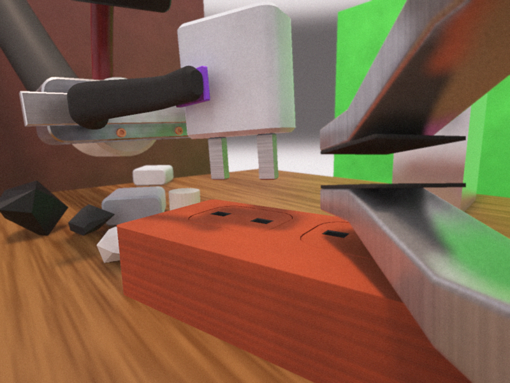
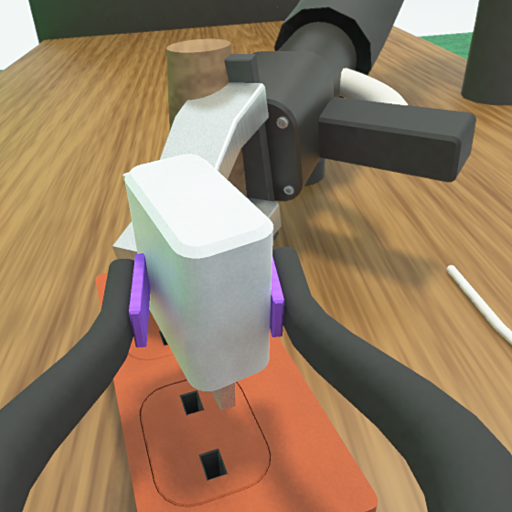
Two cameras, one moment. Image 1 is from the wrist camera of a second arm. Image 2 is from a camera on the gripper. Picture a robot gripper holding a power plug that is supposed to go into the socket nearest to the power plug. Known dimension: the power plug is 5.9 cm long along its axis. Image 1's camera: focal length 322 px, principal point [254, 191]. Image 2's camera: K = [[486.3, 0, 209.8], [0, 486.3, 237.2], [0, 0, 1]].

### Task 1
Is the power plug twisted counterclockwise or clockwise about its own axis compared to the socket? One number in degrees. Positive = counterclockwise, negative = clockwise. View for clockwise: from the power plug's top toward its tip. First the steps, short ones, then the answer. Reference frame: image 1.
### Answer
Across its tip, its midline runs from [214, 179] to [276, 179]
Matched to the socket, that would run from [217, 178] to [274, 180]
So it's rolled about 8° counterclockwise
Final answer: +8

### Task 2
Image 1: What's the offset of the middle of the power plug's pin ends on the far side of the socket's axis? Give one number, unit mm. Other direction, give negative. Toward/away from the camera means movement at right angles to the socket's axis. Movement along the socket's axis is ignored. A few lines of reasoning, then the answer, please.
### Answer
Image 1: tip at [243, 179], socket at [240, 217]
Image 2: tip at [206, 371], socket at [201, 431]
Let g be the gap along the axis, d the offset away from image 1's camera, and s the offset to the right in image 1
s ≈ 1.8 mm
In image 1 it looks 14.9 mm out along the axis: 0.96 g + 0.26 d = 14.9
In image 2 it looks 15.5 mm out along the axis: 0.59 g - 0.59 d + 0.54 s = 15.5
Solving: g = 17.5 mm, d = -7.2 mm
Final answer: -7.2

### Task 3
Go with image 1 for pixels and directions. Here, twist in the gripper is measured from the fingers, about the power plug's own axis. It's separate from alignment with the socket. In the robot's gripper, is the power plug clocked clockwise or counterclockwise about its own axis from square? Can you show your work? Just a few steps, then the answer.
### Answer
Across its tip, its midline runs from [214, 179] to [276, 179]
Square in the fingers, that would run from [223, 177] to [268, 181]
So it's rolled about 22° counterclockwise
Final answer: Counterclockwise

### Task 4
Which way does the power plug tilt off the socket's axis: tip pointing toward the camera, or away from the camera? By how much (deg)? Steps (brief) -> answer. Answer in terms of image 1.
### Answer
If it were straight, the power plug would be seen about 81° from end-on
It's seen about 83° from end-on
Its top leans 83 - 81 = 2° away from the camera, so its tip points toward the camera
Final answer: Toward, 2°

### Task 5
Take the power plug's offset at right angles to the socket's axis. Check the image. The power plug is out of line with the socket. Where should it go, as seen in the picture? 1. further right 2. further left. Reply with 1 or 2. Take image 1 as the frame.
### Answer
2

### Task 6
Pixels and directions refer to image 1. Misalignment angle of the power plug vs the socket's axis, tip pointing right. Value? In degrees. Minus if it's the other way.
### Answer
+3

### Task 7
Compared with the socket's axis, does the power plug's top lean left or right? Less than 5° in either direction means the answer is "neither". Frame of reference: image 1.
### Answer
neither
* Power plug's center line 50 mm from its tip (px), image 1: [234, 46]
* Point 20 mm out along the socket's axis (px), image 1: [239, 170]
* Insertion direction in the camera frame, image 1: [0.02, 0.98, 0.19]
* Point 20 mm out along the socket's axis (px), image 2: [195, 384]
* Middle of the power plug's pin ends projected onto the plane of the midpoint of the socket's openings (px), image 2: [210, 411]
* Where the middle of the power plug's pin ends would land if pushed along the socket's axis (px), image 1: [244, 221]

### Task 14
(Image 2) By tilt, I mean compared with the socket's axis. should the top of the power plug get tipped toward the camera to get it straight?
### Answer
no
